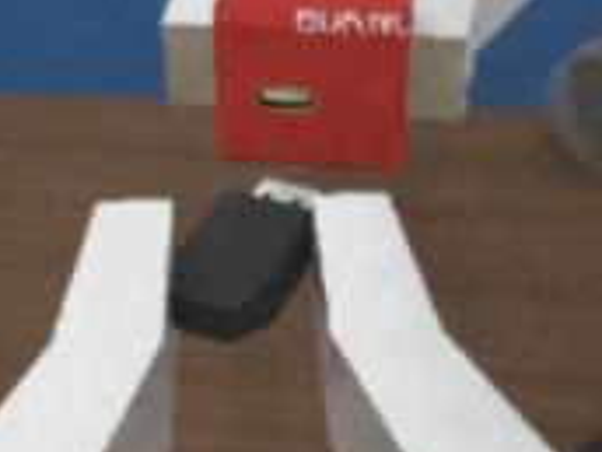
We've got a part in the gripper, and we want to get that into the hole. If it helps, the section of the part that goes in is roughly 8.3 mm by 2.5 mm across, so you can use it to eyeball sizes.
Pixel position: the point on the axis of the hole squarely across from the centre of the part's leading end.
(250,213)

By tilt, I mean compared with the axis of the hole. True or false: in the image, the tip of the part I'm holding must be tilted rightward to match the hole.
False

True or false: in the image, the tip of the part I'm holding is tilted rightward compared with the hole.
True

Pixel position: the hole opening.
(285,99)

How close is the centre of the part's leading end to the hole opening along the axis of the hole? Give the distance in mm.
30.8 mm

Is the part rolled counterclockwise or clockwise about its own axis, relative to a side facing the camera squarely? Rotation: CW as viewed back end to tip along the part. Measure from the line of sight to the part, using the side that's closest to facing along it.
counterclockwise

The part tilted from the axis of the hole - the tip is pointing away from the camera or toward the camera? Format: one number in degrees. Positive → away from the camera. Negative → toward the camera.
-4

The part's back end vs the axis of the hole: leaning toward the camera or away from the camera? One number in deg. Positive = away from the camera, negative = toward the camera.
4

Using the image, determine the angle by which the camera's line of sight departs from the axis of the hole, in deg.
29

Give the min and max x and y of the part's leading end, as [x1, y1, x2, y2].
[261, 180, 322, 205]

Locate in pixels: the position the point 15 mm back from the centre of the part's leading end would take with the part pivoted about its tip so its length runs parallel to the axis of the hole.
(273,265)

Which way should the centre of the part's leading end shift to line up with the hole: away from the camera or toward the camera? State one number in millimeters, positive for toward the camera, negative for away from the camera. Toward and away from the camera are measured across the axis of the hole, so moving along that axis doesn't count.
-4.8

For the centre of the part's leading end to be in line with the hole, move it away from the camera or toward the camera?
away

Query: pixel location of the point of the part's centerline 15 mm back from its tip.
(243,261)

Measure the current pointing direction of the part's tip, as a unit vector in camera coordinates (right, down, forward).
[0.39, -0.46, 0.80]

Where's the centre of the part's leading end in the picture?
(291,192)

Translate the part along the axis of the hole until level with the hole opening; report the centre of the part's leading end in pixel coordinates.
(320,80)
